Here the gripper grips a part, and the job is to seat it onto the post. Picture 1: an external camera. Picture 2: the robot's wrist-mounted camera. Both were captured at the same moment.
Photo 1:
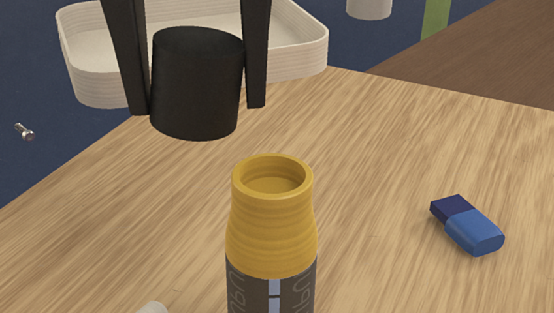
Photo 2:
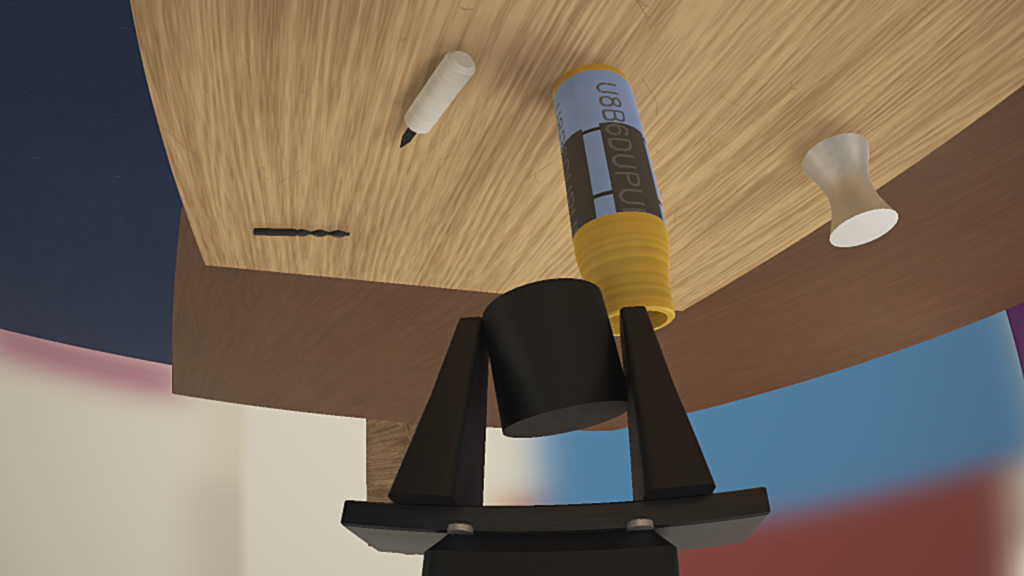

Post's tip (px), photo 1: (272, 173)
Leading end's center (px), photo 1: (193, 121)
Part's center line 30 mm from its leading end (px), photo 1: (199, 46)
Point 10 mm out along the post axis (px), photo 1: (272, 149)
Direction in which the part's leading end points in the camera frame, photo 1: [-0.14, 0.86, 0.49]
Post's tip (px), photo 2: (633, 323)
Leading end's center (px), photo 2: (542, 307)
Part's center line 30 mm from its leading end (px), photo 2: (566, 414)
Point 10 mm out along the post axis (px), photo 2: (637, 352)
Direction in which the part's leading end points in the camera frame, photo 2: [-0.18, -0.88, 0.44]
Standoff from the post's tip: 3.4 mm
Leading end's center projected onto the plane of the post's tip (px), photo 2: (541, 296)
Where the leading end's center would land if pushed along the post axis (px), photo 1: (193, 128)
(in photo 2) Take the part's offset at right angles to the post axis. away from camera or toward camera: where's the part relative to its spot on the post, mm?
toward camera, 33.4 mm
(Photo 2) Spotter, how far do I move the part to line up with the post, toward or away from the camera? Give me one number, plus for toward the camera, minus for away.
-33.4 mm
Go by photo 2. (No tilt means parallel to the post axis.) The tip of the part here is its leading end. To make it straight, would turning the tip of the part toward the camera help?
Yes
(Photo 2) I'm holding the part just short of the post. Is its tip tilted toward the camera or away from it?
Away from the camera.
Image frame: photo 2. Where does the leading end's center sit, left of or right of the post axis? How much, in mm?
Left, 26.5 mm
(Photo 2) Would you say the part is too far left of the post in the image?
Yes
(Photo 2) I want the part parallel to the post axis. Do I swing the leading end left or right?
Right
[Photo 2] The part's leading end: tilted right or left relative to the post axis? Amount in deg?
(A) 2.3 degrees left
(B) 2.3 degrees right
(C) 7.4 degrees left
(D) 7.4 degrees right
C
